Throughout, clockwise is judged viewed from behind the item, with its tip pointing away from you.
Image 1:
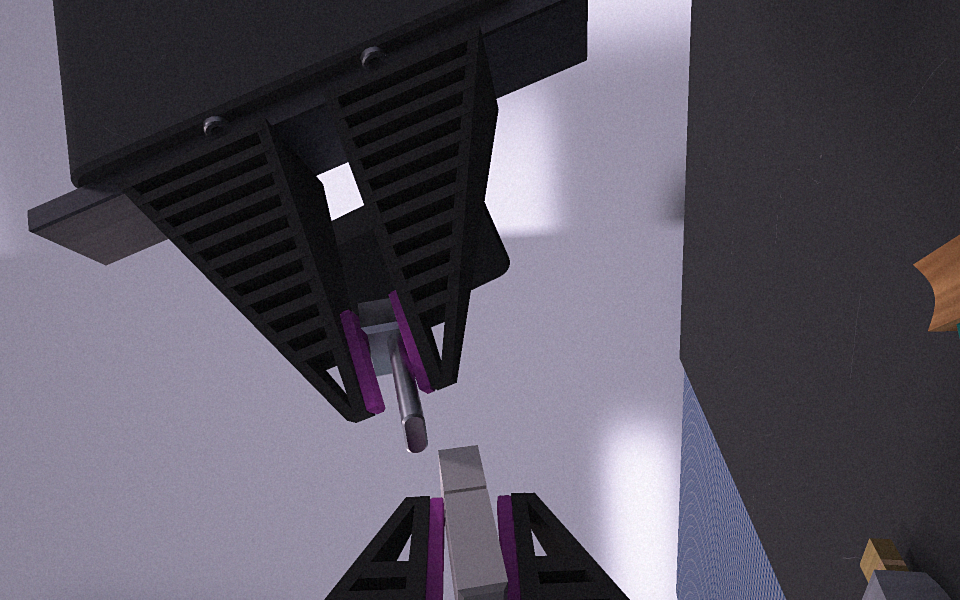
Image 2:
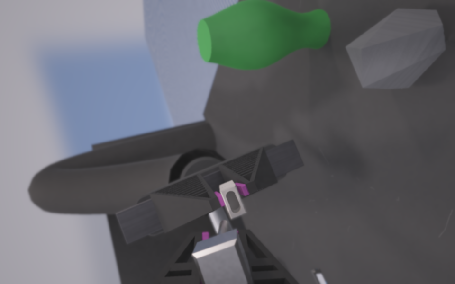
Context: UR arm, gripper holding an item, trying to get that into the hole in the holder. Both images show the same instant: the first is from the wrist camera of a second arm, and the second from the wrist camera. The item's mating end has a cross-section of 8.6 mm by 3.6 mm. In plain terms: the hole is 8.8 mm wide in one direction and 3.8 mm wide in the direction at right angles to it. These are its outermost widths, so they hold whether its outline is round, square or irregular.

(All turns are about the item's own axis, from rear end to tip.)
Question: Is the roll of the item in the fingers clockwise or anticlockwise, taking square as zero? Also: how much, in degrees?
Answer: 17° anticlockwise
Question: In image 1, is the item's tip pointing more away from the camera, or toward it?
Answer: toward
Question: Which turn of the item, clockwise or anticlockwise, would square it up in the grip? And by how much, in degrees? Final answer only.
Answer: 17° clockwise
